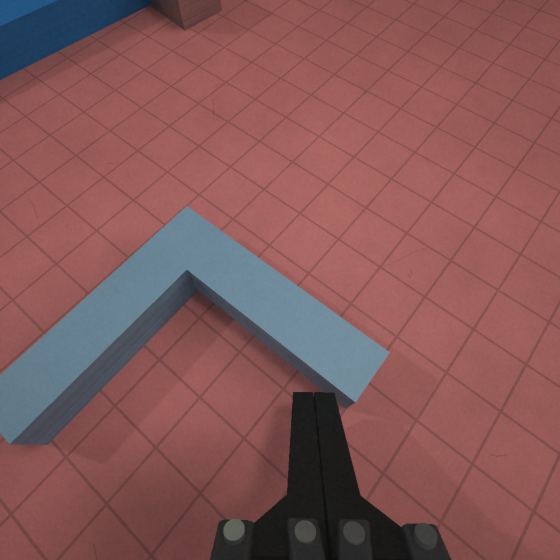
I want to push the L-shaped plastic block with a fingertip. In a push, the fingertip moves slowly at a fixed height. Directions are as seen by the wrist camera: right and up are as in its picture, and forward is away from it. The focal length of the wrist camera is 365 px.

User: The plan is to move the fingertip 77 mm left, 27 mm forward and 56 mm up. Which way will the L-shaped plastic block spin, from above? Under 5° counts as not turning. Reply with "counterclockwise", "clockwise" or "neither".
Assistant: neither

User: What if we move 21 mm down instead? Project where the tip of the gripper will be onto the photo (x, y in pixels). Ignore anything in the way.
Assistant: [312, 476]
